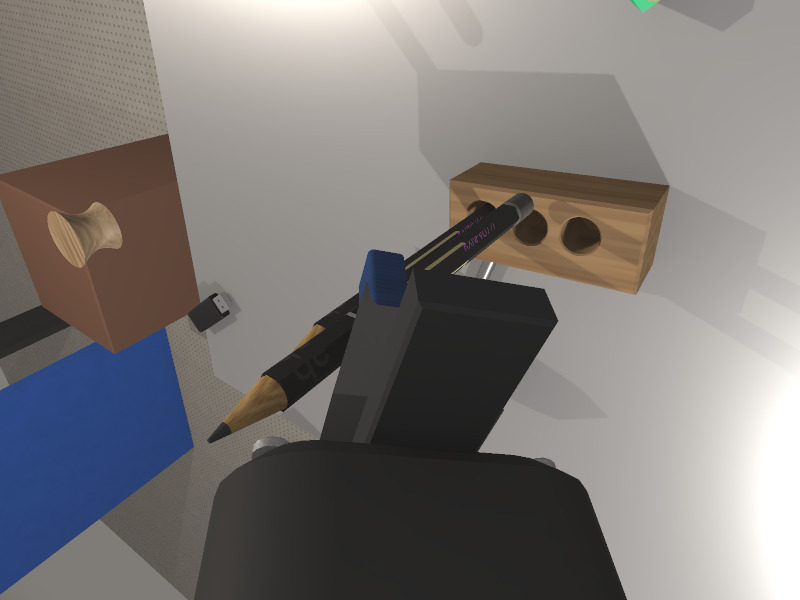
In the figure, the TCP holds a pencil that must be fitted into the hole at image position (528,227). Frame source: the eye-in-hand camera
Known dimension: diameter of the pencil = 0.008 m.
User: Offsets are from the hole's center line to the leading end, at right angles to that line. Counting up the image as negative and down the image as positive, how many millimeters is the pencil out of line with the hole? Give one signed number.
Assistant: -11.2 mm
